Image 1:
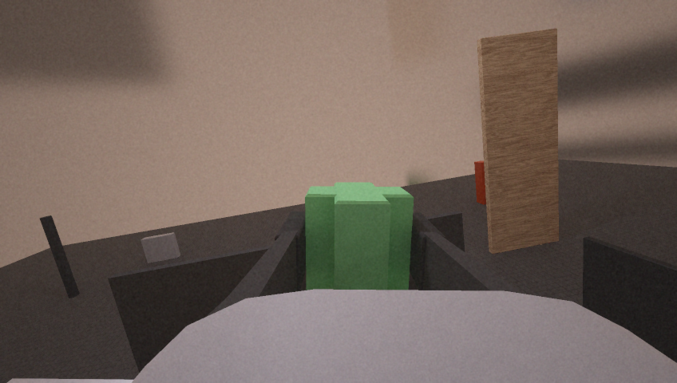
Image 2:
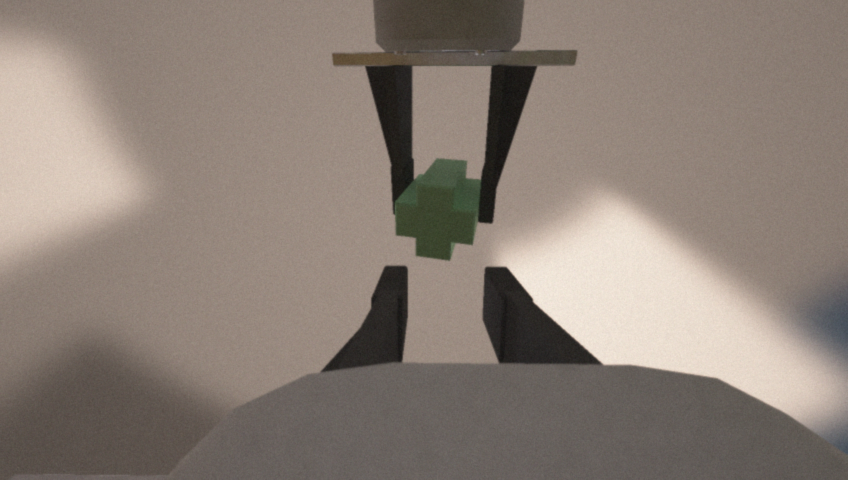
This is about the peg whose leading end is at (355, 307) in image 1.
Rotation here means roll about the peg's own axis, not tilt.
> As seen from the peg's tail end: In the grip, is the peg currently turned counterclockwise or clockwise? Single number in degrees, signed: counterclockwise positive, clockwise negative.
1
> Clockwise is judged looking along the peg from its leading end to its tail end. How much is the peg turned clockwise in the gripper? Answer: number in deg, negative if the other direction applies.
1
